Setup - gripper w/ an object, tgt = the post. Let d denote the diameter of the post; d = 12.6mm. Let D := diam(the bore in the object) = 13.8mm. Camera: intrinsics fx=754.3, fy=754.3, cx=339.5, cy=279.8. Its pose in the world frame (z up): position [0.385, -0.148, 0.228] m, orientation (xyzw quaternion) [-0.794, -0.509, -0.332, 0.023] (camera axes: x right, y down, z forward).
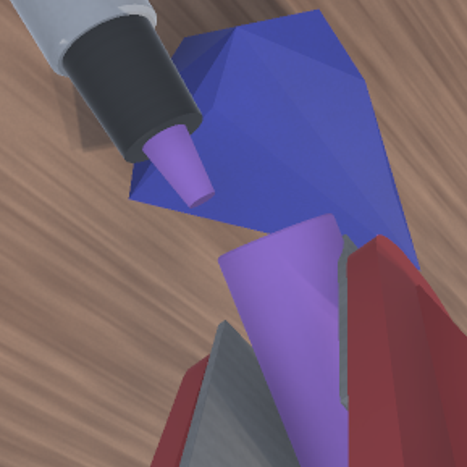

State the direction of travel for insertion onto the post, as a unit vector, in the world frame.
[-0.83, 0.00, -0.56]
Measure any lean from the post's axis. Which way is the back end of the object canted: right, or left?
It's canted left.
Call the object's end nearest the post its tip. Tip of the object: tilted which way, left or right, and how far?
10° to the right
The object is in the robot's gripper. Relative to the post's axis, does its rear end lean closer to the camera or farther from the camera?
Farther
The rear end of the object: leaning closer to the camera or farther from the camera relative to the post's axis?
Farther
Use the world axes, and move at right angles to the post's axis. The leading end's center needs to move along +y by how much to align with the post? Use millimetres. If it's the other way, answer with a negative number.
-6.5
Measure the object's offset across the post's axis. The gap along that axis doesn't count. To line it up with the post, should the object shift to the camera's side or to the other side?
the camera's side
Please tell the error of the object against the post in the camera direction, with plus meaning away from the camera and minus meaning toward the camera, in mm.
+3.8 mm
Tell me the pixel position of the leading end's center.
(275, 235)
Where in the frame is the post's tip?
(202, 200)
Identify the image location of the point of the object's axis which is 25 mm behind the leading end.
(344, 409)
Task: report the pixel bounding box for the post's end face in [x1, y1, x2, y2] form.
[189, 192, 215, 208]
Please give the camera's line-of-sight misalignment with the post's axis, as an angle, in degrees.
78 degrees
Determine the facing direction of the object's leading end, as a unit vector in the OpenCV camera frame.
[-0.37, -0.93, -0.04]
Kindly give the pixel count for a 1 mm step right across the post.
7.9
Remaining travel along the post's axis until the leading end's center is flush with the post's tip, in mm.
8.2 mm
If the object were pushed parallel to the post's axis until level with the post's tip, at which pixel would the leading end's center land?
(242, 183)
